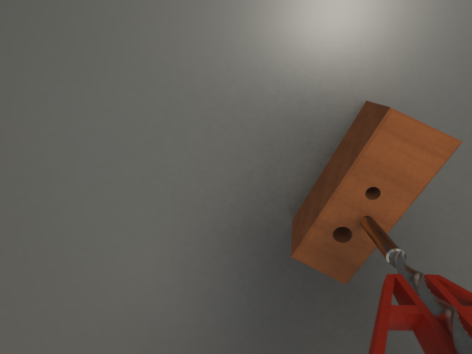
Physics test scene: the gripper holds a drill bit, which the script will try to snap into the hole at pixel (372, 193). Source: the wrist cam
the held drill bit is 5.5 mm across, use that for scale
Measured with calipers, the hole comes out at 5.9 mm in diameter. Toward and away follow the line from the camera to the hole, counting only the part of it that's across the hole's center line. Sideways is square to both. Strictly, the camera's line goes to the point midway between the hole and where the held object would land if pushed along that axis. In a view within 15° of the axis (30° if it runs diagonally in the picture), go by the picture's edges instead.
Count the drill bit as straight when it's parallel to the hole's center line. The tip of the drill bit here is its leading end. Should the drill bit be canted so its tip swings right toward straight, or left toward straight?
Right
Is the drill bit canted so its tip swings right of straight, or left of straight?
Left
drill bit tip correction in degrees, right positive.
5
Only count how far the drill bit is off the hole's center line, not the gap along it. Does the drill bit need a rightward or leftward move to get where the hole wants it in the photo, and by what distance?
Rightward, 8 mm
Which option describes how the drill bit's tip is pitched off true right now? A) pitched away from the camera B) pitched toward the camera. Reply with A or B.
A
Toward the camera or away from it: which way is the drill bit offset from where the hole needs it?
Away
